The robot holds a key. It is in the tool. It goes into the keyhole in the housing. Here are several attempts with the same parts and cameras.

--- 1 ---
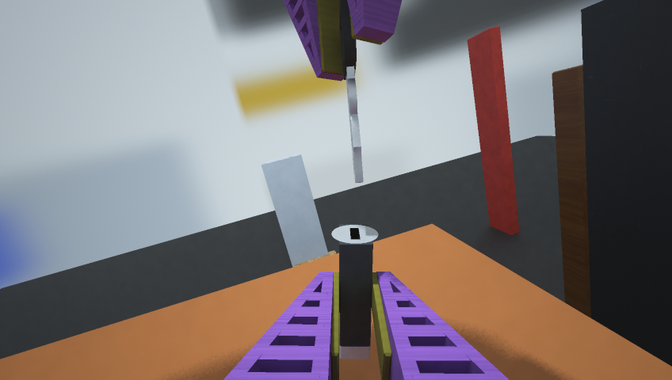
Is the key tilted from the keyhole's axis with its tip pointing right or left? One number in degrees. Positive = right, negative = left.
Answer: 5
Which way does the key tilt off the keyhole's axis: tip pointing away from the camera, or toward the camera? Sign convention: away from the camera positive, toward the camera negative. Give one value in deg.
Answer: -17
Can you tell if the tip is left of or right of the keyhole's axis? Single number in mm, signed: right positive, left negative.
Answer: 1.1
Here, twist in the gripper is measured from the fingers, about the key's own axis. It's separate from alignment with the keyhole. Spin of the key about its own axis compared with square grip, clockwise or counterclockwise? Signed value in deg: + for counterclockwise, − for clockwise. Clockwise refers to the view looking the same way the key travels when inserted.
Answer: -28
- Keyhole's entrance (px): (354, 233)
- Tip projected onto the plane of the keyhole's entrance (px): (358, 232)
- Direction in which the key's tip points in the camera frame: [0.08, 1.00, -0.05]
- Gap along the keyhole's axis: 15.5 mm

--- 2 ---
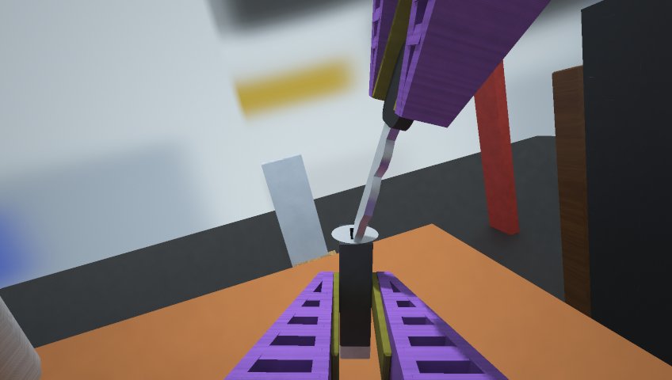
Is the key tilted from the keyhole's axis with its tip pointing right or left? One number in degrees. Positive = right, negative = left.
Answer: -14
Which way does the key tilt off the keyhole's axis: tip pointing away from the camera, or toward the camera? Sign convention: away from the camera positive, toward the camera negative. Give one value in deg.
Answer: 9
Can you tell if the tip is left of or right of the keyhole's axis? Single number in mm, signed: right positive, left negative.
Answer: 0.6
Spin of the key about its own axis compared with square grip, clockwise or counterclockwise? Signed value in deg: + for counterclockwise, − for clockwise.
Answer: -4
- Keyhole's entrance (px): (354, 233)
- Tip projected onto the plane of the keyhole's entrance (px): (356, 240)
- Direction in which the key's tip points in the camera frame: [-0.23, 0.89, 0.40]
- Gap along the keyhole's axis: 0.6 mm

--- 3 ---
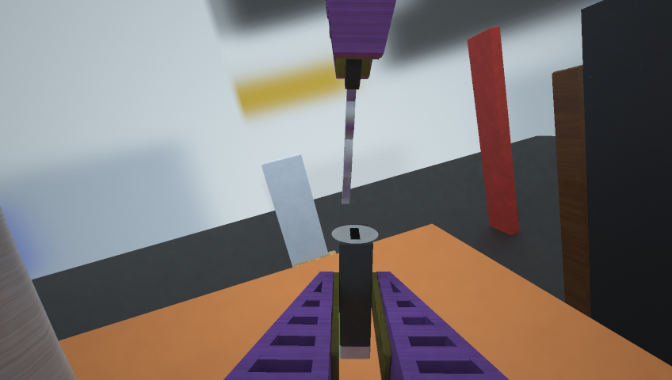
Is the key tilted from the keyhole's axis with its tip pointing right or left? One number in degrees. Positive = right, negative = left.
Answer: -3
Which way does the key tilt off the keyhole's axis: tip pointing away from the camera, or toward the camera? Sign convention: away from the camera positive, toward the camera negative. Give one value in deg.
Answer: 12
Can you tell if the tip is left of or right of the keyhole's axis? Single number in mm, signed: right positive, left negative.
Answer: -2.8
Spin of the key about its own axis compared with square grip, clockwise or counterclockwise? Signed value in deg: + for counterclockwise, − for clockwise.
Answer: 0
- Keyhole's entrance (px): (354, 233)
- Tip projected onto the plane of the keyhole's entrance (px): (345, 229)
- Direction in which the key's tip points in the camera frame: [-0.03, 0.90, 0.44]
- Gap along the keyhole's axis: 9.1 mm

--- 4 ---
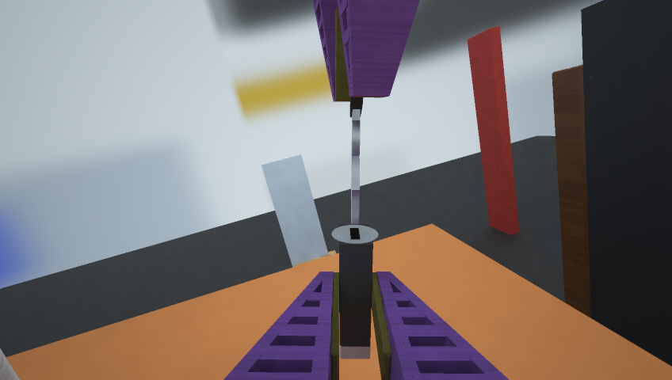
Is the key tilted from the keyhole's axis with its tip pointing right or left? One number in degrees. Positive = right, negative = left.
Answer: 0
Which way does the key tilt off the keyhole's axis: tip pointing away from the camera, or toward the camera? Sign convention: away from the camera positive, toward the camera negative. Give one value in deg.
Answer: -17
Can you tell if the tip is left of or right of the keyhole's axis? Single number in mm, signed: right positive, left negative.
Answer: 0.0
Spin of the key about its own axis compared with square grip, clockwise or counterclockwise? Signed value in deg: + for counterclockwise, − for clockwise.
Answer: -12
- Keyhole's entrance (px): (354, 233)
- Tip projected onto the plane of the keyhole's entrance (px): (354, 235)
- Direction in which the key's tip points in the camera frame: [-0.01, 1.00, -0.04]
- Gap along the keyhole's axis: 3.8 mm

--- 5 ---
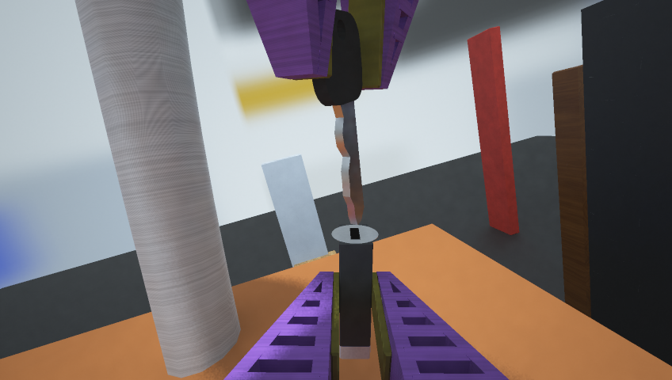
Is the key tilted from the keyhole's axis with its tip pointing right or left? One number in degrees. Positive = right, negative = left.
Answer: 6
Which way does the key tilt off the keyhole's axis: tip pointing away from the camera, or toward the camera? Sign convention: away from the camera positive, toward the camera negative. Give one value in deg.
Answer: 9
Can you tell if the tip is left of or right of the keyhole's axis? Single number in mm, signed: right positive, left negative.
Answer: 0.3
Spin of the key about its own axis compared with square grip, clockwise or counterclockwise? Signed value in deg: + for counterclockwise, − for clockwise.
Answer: 5
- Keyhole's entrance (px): (354, 233)
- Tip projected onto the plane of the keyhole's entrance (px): (355, 238)
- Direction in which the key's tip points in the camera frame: [0.12, 0.92, 0.38]
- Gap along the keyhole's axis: 5.0 mm

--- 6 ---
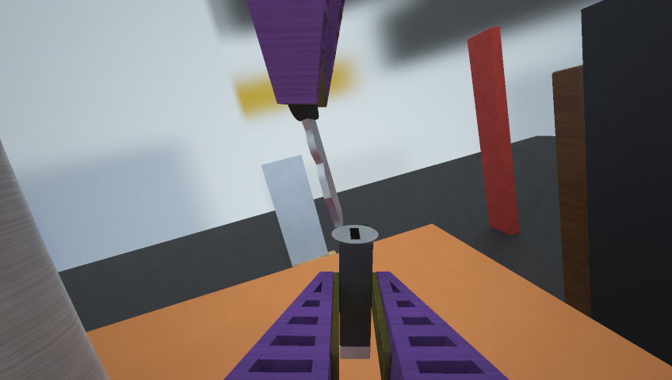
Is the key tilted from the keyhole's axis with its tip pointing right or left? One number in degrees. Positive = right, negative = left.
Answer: 16
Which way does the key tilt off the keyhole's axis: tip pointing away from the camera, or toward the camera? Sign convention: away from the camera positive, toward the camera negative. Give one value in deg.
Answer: -7
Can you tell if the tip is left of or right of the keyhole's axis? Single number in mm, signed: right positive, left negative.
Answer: -4.7
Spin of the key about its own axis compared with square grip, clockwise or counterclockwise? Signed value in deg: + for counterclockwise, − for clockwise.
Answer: -7
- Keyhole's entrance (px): (354, 233)
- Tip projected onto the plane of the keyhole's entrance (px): (339, 231)
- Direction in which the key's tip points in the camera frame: [0.28, 0.95, 0.12]
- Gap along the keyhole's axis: 1.9 mm

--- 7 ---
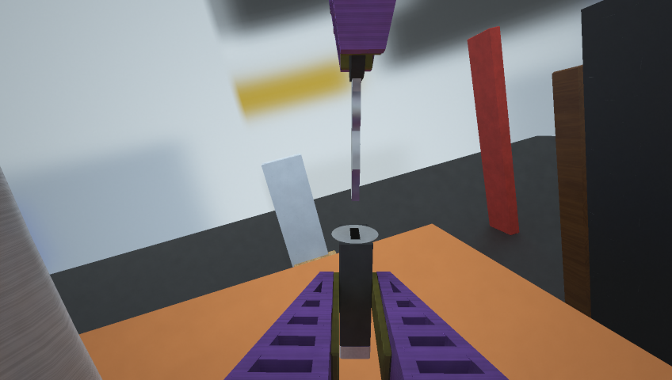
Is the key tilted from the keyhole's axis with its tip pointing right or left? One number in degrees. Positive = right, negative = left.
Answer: 0
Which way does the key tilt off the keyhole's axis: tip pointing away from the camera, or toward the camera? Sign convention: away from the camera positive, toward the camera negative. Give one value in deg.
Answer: 0
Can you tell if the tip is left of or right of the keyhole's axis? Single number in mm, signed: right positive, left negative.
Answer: 0.0
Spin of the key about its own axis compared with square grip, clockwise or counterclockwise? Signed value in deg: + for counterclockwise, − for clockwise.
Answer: 0
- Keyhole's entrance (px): (354, 233)
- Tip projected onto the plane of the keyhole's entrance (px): (354, 233)
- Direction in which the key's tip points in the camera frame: [0.01, 0.97, 0.25]
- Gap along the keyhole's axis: 10.5 mm

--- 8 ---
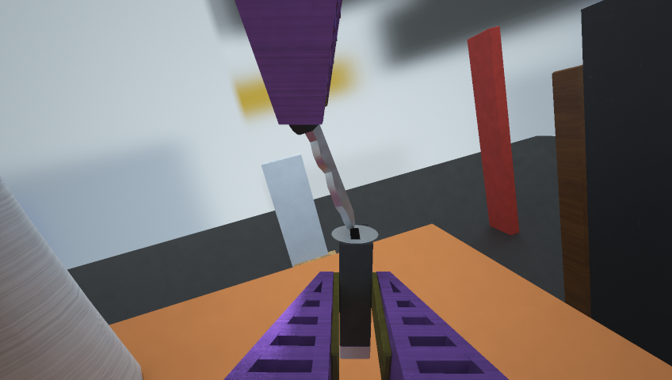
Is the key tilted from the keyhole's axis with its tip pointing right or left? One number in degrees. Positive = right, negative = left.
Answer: 19
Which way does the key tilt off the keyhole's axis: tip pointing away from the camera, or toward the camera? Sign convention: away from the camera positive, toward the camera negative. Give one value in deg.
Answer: 10
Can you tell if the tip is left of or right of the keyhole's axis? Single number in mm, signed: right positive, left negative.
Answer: -1.0
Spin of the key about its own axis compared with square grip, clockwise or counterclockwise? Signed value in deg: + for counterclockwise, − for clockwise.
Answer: -11
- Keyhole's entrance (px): (354, 233)
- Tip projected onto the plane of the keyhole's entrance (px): (351, 228)
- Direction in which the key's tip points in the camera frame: [0.35, 0.86, 0.38]
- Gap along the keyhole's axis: 0.7 mm
